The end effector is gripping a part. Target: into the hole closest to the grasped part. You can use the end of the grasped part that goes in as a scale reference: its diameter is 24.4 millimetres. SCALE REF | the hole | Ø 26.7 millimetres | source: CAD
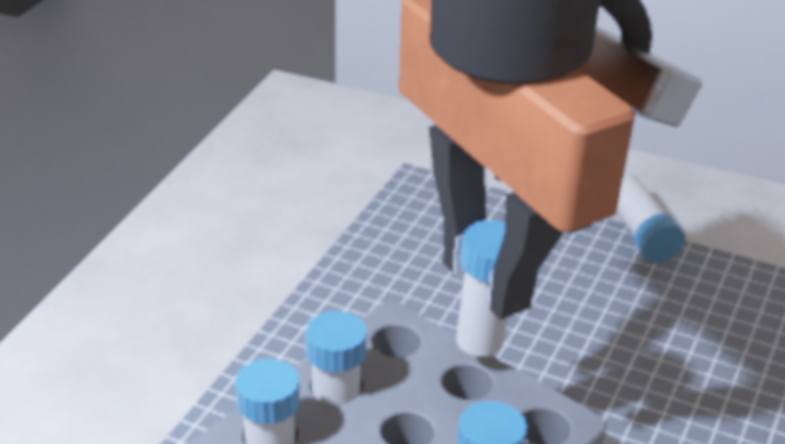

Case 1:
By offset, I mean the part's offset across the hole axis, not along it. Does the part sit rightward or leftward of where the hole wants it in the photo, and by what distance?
Rightward, 4.2 mm
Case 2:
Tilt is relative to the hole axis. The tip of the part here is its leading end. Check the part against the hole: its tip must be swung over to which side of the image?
Right
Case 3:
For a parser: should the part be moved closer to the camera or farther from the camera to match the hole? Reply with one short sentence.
It should be moved closer to the camera.
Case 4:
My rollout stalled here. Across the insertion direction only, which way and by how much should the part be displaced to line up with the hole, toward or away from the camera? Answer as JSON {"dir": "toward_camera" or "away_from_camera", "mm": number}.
{"dir": "toward_camera", "mm": 15.0}
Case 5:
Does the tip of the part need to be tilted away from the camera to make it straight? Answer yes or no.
no
